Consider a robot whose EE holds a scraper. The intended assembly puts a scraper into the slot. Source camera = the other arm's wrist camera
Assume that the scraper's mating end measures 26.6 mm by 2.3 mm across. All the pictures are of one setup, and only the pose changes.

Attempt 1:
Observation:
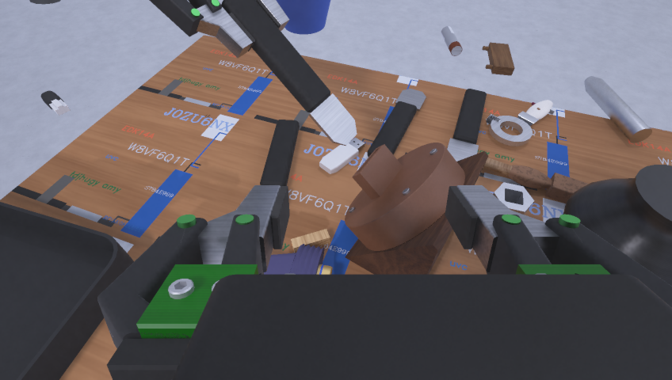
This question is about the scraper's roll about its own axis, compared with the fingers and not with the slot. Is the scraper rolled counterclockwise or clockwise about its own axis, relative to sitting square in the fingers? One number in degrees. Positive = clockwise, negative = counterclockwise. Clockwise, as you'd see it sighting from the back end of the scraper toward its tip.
0
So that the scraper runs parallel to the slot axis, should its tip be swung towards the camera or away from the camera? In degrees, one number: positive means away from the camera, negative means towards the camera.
0
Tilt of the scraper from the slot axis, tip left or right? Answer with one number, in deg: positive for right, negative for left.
0

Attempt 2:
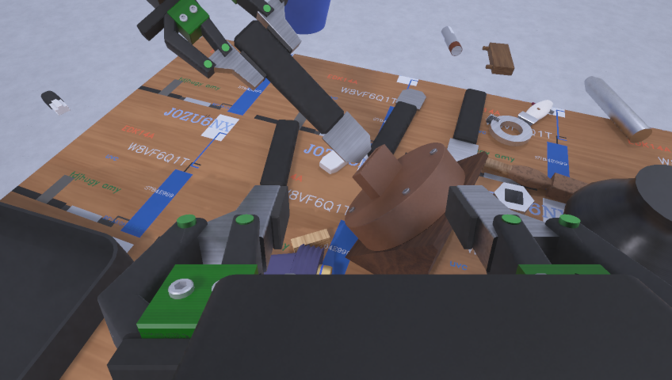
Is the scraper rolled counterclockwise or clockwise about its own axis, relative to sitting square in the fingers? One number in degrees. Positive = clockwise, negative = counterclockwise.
0
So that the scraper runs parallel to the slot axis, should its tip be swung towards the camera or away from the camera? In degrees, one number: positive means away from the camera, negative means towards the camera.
-3
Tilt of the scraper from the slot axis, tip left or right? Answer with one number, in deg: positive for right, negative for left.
4

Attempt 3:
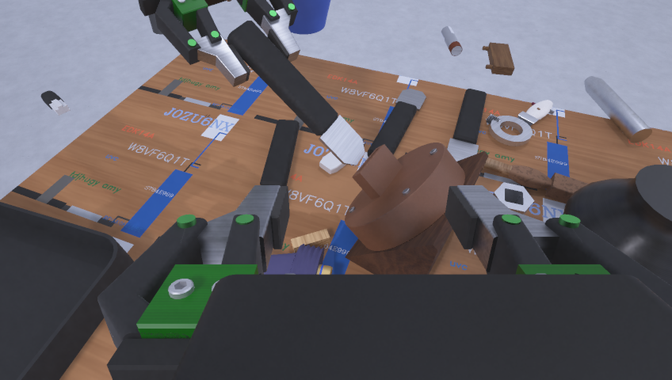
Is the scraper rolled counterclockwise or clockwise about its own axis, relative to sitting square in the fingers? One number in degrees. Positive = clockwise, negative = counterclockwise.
-10
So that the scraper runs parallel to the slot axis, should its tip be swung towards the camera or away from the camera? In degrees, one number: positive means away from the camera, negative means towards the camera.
-3
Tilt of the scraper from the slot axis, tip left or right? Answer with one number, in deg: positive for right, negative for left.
3

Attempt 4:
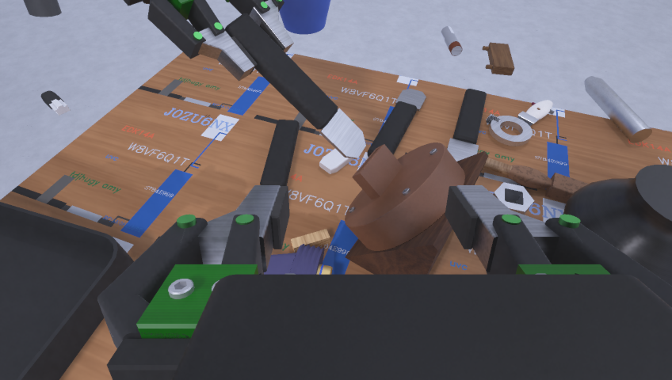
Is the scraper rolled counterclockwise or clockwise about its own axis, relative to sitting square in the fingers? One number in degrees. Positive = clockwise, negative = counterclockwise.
0
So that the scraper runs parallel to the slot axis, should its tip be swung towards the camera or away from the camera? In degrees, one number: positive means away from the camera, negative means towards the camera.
-4
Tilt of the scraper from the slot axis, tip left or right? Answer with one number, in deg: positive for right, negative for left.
5

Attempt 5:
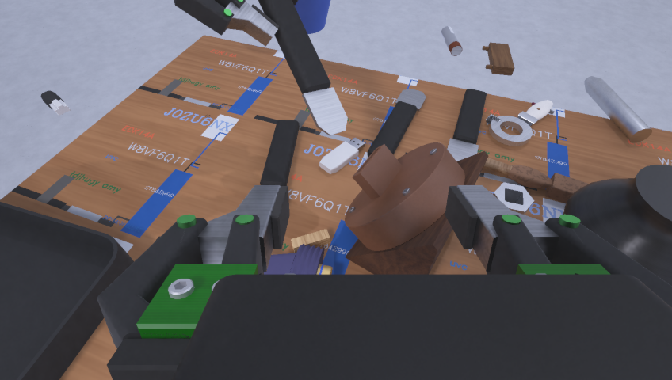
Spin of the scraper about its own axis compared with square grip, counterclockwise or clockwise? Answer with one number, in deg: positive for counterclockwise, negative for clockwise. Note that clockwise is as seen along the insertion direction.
1
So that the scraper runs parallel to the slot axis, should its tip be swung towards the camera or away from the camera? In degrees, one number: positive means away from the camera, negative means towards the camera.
16
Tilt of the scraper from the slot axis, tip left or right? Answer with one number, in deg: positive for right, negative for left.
-15
